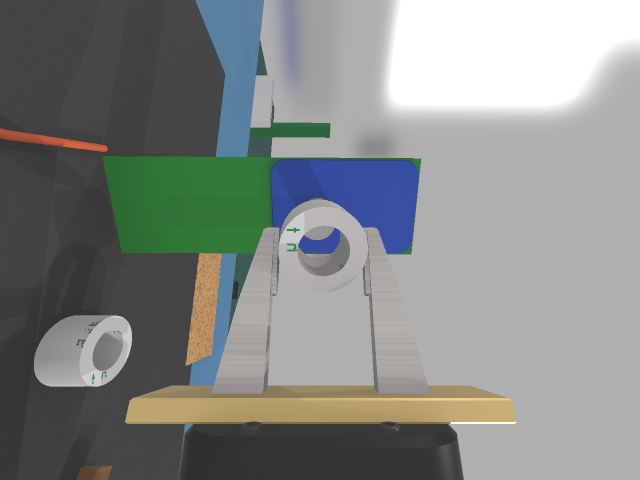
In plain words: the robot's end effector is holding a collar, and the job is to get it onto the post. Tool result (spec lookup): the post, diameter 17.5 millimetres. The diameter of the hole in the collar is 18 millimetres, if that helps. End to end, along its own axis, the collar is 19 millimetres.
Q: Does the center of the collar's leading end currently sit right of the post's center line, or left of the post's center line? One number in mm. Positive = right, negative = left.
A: 0.8
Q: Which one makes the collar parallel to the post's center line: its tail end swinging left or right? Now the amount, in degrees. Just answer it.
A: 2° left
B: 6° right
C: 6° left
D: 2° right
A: C
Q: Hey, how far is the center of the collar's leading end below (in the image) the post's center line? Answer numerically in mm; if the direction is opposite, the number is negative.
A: 2.2
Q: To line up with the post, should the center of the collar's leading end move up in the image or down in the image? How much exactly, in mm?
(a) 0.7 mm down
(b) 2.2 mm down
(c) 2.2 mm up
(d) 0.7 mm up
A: c
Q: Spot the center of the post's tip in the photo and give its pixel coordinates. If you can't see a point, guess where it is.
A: [317, 222]
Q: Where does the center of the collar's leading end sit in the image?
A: [318, 237]
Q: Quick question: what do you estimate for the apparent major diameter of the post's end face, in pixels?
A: 37 px
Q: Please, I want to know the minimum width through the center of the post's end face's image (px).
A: 36 px
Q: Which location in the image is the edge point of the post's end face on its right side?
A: [335, 222]
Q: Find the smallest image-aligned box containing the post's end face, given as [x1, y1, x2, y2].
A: [298, 203, 335, 239]
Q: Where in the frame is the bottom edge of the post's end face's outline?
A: [317, 240]
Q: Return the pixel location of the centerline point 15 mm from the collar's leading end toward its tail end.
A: [322, 248]
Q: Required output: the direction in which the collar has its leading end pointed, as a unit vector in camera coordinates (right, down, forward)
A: [-0.11, -0.27, 0.96]
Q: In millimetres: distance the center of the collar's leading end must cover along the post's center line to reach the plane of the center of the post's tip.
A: Can't tell exactly when looking along the axis: roughly 16 to 30 mm. A look from the side would help.
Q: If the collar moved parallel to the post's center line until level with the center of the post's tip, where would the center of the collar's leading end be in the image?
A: [318, 226]
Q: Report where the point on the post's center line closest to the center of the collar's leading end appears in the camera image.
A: [316, 231]
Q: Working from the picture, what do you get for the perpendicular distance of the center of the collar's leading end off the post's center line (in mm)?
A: 2.3 mm
